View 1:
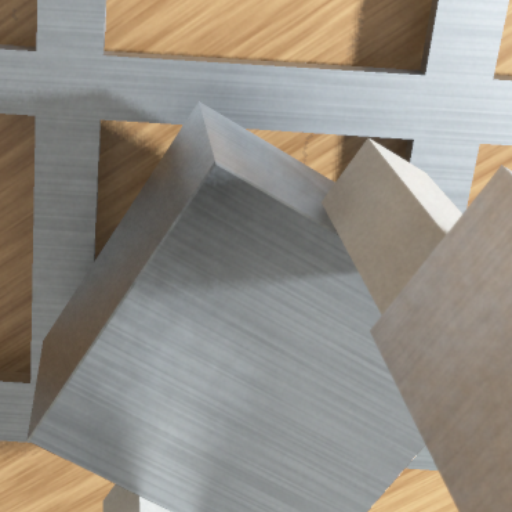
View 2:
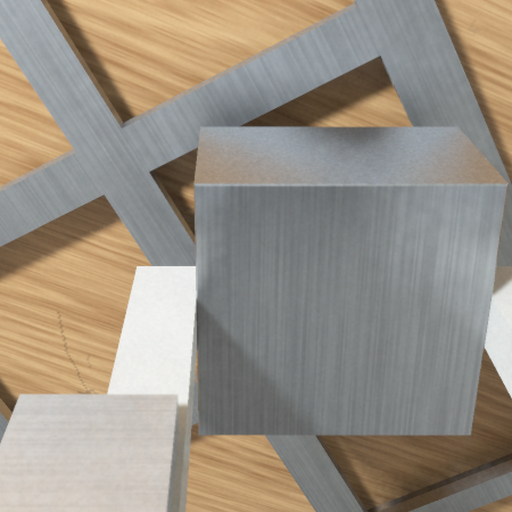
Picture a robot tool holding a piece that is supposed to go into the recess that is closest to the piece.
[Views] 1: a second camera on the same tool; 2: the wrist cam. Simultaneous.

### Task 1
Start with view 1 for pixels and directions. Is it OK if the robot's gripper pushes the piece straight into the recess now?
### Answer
No. Tilt the piece's back end 2° to the left, pivoting on its leading end. Twist it 28° anticlockwise, as seen from its back end. Then guide it straight in.
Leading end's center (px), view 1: [242, 296]
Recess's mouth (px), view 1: [241, 271]
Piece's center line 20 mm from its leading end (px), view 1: [256, 350]
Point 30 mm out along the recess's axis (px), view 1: [254, 347]
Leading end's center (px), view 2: [323, 241]
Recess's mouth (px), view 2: [316, 217]
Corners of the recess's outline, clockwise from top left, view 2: [148, 171], [380, 55], [474, 259], [263, 352]
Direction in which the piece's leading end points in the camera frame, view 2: [0.00, -0.37, 0.93]
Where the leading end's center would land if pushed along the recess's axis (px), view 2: [317, 219]
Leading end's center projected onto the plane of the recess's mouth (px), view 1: [238, 270]
